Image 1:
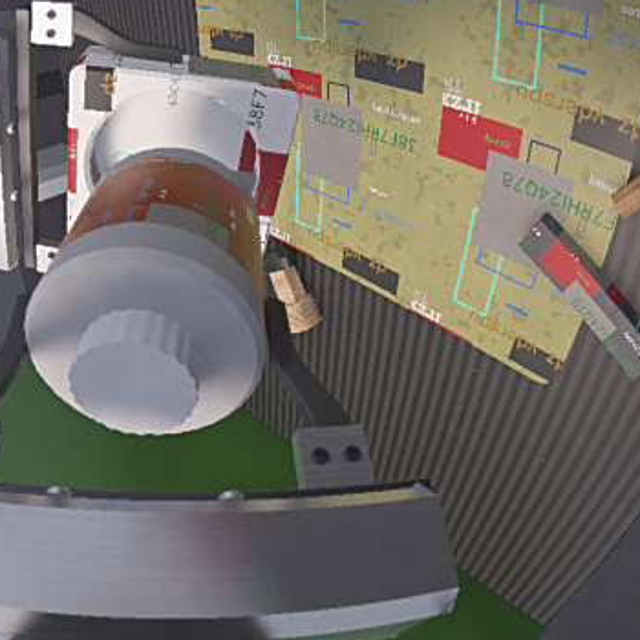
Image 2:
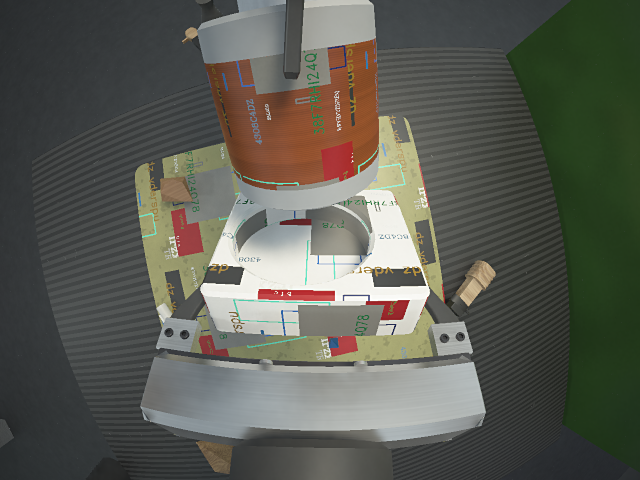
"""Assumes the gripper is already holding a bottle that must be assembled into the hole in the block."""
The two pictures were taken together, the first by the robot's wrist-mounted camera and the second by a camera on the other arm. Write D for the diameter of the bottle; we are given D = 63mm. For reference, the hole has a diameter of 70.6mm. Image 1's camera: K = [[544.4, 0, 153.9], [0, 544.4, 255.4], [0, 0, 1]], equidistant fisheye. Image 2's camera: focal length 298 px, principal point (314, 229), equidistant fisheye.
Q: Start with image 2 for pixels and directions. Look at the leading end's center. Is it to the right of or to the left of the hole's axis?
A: Right
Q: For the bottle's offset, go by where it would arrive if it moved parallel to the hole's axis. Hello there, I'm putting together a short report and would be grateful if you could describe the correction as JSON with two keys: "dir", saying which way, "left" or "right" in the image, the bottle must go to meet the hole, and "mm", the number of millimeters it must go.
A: {"dir": "left", "mm": 4}
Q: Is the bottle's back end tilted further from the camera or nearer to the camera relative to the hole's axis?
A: Nearer
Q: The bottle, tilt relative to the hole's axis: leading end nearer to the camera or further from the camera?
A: Further
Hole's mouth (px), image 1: (173, 173)
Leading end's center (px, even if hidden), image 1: (172, 227)
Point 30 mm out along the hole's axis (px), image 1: (170, 214)
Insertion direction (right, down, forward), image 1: [0.07, -0.62, 0.78]
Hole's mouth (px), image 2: (301, 230)
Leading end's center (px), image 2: (307, 169)
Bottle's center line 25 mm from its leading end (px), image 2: (300, 117)
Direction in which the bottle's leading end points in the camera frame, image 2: [0.11, 0.74, 0.66]
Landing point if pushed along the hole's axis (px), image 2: (308, 229)
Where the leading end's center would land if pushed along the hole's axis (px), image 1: (175, 180)
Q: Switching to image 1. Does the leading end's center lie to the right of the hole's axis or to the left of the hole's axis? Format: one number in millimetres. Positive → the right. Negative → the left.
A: 1
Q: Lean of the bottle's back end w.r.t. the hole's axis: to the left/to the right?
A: Left
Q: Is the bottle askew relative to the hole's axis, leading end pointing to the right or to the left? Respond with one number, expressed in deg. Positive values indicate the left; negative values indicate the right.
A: -5
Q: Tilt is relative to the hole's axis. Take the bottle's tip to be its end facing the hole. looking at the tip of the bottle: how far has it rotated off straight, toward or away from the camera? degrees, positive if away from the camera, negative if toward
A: +7°
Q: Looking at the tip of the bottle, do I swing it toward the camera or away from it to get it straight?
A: Toward
